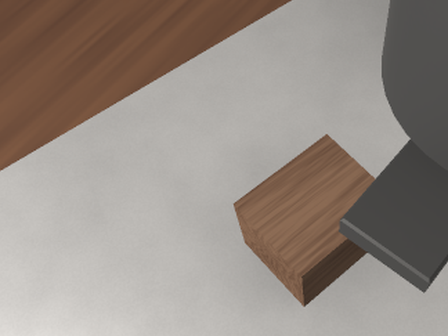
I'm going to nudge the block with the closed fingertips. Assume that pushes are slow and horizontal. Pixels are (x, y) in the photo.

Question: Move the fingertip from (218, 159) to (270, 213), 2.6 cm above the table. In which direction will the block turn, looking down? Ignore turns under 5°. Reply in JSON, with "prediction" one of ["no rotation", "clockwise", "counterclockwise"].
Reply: {"prediction": "counterclockwise"}
